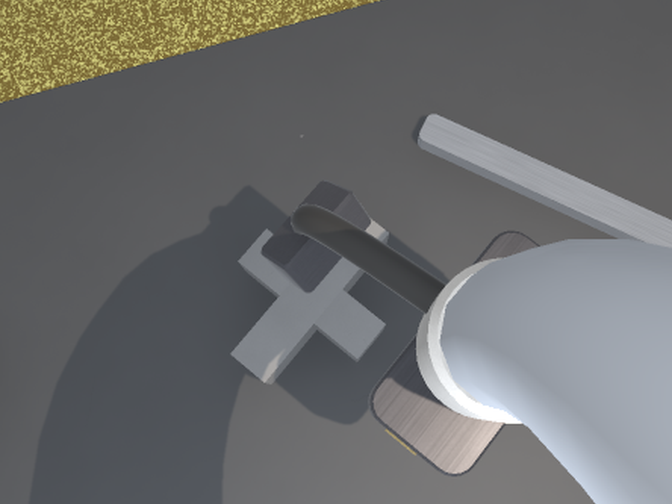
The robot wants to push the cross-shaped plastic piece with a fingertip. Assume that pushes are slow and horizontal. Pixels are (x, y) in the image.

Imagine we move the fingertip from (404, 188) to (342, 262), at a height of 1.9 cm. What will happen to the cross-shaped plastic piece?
It slides along with almost no turn.
